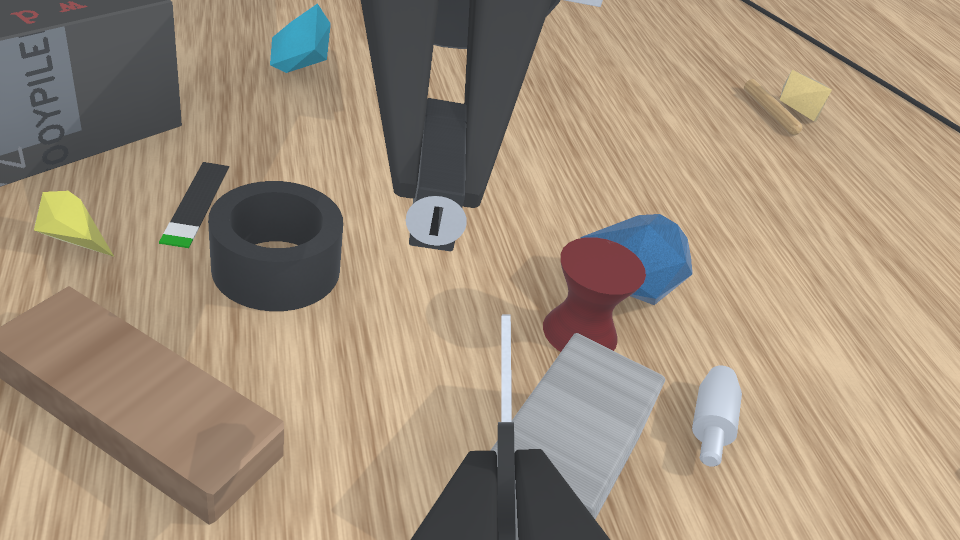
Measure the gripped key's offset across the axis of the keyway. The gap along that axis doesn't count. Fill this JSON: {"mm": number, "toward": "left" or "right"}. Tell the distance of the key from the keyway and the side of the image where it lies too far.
{"mm": 16, "toward": "right"}
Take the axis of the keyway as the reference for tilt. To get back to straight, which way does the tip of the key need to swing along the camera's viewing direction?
Away from the camera
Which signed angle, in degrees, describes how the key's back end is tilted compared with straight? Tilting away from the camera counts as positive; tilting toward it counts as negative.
+4°
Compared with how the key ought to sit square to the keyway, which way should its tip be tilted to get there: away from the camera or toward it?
Away from the camera
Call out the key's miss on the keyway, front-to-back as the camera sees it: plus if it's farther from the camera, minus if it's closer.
+5 mm
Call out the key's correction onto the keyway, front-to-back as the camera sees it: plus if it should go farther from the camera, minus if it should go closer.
-5 mm
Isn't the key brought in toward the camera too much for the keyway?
No
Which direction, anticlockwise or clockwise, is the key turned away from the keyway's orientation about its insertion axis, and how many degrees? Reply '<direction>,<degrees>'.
anticlockwise,13
